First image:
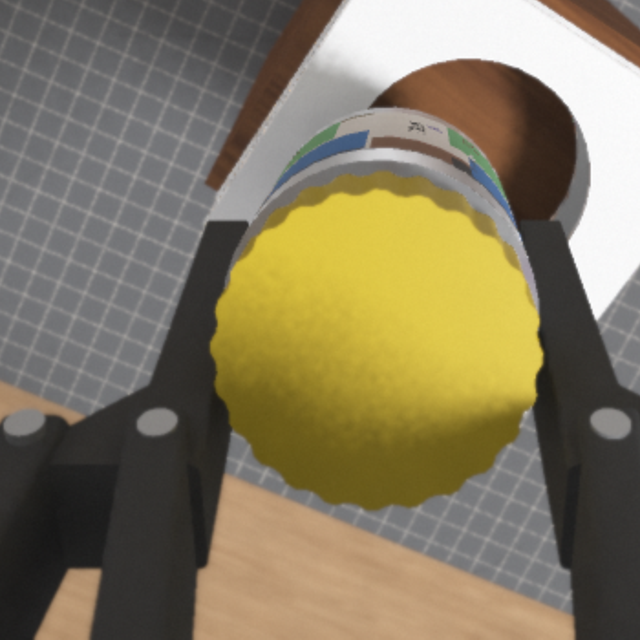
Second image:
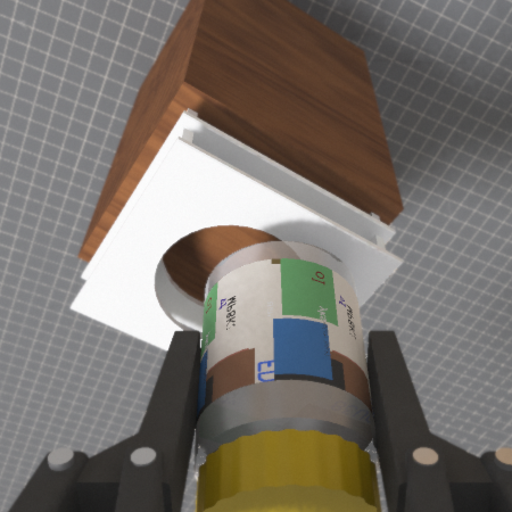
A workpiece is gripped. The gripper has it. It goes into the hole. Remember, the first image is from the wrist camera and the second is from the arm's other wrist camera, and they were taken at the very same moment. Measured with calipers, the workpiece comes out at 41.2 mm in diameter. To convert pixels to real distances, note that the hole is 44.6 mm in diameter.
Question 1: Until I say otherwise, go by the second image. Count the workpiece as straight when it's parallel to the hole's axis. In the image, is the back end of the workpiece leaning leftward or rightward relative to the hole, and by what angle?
Rightward, 2°

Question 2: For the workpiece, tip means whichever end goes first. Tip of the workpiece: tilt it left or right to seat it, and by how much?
Right by 2°

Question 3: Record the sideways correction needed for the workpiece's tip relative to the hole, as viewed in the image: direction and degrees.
Right, 2°

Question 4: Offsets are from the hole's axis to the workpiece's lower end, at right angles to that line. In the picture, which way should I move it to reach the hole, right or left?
left

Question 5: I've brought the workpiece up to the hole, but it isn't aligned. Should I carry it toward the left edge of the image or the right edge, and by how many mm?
The left edge, 13.7 mm

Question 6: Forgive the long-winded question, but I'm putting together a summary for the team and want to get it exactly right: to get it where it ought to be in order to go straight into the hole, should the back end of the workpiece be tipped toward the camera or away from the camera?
Toward

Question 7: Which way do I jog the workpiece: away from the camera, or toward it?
away

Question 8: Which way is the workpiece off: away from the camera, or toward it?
toward
